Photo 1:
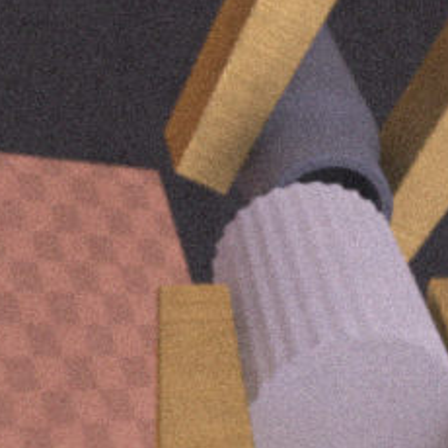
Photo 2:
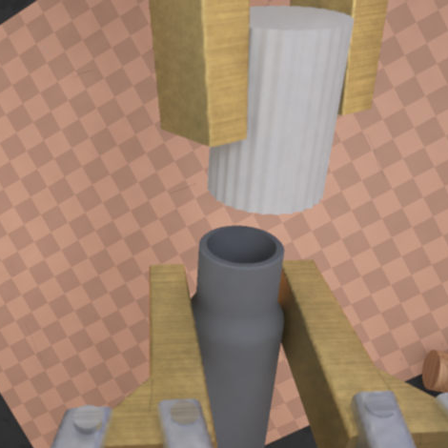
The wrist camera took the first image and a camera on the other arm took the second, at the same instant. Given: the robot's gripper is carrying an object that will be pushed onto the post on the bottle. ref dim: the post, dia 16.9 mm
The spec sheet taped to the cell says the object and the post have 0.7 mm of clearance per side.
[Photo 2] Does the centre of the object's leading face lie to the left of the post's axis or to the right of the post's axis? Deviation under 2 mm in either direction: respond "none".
right
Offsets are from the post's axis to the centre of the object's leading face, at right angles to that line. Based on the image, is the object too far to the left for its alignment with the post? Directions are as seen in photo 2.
No
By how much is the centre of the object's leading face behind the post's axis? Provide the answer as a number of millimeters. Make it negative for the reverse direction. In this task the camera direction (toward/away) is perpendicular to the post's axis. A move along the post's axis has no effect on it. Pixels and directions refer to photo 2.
4
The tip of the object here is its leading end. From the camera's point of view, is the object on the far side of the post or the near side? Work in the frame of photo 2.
The far side
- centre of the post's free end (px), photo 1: [328, 215]
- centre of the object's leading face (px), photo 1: [304, 264]
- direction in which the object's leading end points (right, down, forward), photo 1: [-0.08, -0.54, 0.84]
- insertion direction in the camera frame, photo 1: [-0.08, -0.54, 0.84]
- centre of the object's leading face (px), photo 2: [264, 188]
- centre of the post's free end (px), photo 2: [241, 245]
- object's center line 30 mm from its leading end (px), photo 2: [283, 24]
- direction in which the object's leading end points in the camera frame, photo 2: [0.01, 0.85, 0.53]
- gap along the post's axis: 11 mm
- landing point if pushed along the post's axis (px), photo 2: [258, 237]
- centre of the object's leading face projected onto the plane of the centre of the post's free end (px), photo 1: [290, 220]
